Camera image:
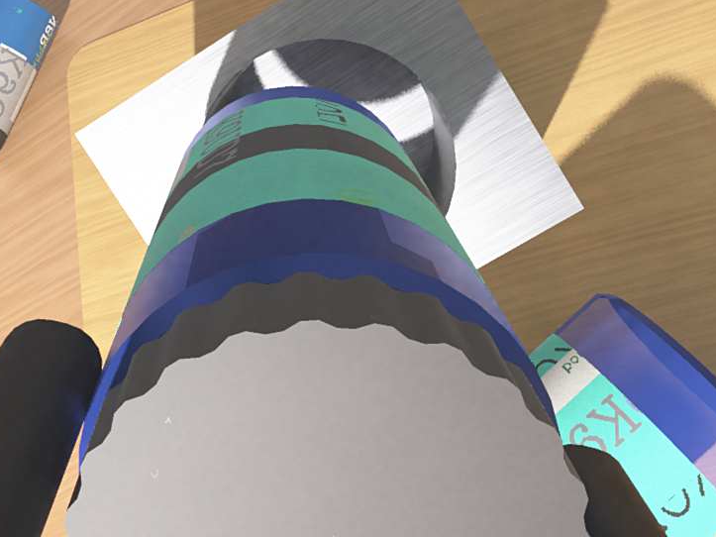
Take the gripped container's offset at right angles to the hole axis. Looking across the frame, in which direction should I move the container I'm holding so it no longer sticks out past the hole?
To the right.
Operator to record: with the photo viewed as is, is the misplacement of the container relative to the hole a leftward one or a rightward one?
Leftward
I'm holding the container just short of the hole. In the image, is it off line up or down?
down
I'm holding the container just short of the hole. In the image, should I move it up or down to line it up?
up
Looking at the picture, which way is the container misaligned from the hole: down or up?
Down
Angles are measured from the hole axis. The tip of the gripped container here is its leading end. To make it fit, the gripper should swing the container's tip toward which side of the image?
Right
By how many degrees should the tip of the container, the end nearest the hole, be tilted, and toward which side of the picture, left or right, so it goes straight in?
4° to the right
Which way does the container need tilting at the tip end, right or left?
Right
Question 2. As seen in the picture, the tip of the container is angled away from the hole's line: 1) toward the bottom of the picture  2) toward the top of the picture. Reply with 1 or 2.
2
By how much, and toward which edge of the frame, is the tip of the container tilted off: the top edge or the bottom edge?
4° toward the top edge
